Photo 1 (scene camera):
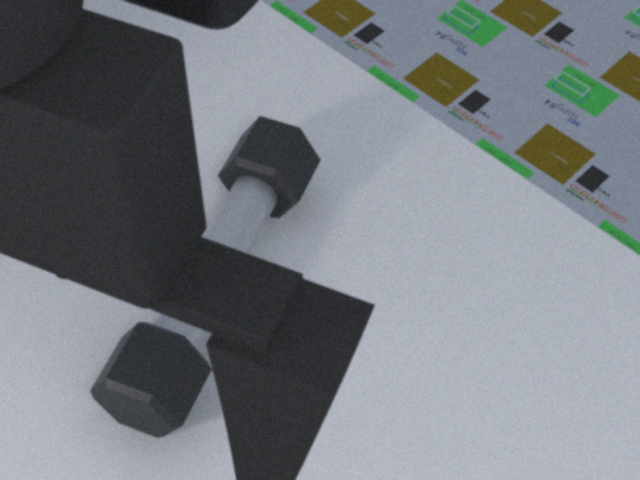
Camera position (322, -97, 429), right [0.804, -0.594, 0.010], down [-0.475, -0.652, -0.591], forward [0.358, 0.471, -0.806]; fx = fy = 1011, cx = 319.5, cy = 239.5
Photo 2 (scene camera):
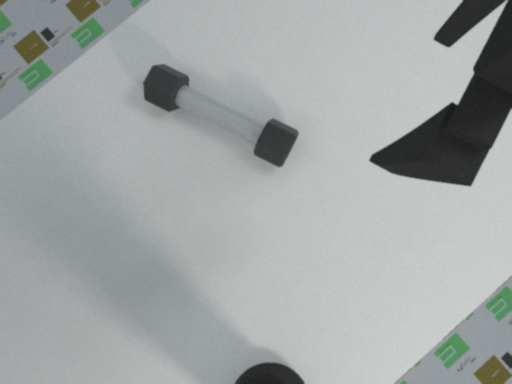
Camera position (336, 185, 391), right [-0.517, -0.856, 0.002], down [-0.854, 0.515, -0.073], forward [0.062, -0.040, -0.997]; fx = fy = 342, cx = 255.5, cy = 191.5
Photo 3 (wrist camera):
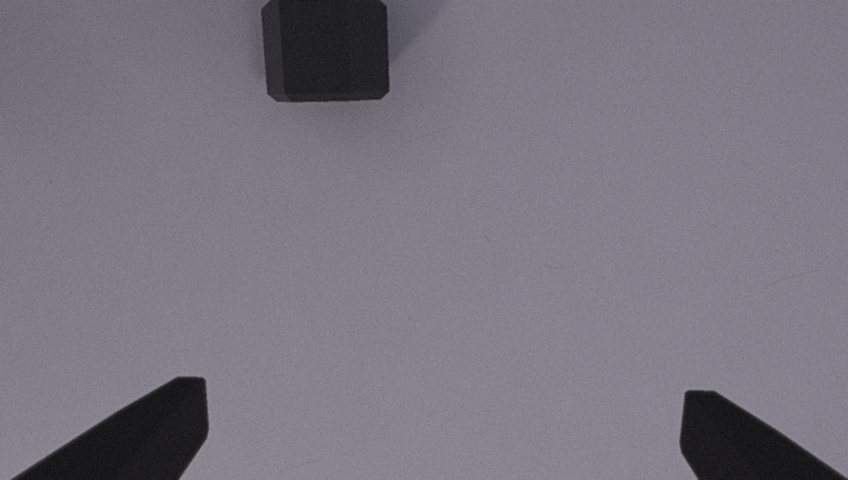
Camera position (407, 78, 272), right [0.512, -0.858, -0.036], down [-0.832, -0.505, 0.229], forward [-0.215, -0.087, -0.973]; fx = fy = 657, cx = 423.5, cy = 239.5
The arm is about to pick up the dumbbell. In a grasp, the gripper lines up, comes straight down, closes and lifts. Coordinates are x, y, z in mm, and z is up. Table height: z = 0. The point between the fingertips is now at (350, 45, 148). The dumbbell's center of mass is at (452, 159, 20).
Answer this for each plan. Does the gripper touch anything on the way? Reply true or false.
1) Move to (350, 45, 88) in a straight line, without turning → false
